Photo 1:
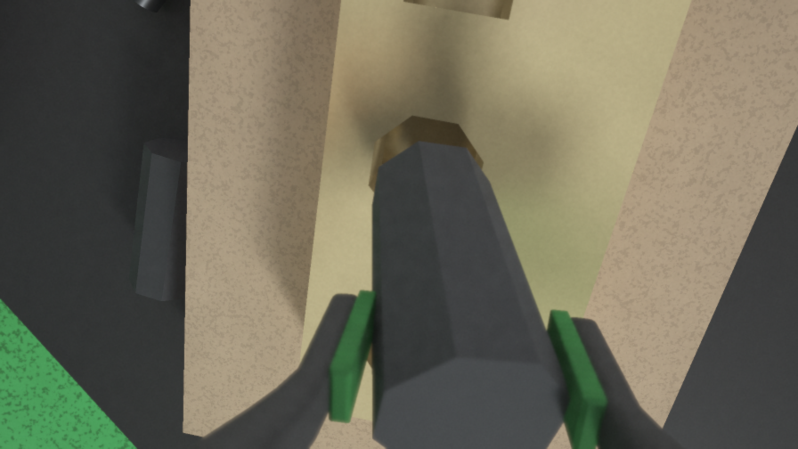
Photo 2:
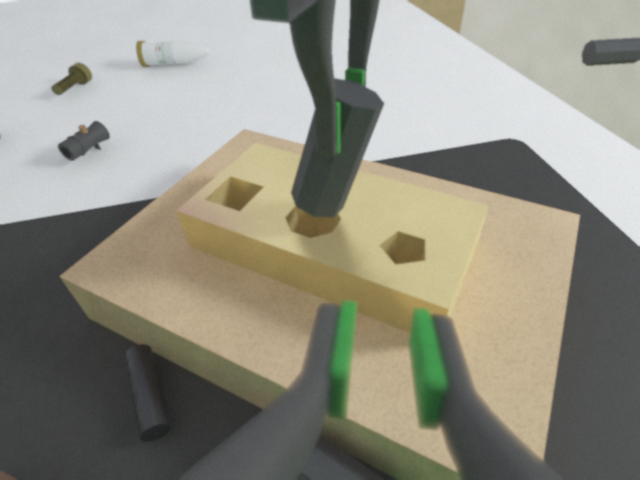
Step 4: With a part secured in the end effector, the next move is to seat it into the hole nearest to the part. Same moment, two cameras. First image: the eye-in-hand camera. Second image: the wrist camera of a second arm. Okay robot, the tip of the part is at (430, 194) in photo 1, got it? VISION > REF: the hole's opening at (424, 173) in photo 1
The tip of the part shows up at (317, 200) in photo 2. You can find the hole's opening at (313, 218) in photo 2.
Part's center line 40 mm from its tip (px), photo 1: (461, 365)
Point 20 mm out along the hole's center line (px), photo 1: (418, 201)
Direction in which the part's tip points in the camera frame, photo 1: [-0.05, -0.58, 0.81]
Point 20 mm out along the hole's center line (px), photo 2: (310, 180)
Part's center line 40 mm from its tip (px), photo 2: (346, 113)
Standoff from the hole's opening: 9 mm
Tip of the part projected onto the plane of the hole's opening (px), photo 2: (318, 216)
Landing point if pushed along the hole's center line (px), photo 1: (431, 182)
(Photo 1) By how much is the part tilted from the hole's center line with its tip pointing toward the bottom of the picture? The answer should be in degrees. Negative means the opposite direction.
-16
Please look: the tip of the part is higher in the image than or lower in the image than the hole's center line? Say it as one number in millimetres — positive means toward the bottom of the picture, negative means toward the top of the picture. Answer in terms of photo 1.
2
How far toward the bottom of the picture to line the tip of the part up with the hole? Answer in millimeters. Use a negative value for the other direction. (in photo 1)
-2
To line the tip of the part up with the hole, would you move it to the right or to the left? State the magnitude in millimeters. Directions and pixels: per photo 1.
Left, 1 mm
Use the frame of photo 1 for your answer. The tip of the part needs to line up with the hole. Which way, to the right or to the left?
Left
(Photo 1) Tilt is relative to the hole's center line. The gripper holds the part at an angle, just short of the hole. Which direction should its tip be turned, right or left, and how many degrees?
Right, 8 degrees
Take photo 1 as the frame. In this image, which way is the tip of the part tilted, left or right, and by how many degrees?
Left, 8 degrees
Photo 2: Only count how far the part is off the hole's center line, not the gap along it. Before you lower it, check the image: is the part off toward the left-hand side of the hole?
No
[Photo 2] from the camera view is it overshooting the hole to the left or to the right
to the right
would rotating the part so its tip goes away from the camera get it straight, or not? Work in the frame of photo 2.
yes
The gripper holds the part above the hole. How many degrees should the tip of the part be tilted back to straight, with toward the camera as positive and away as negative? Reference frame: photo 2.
-2°
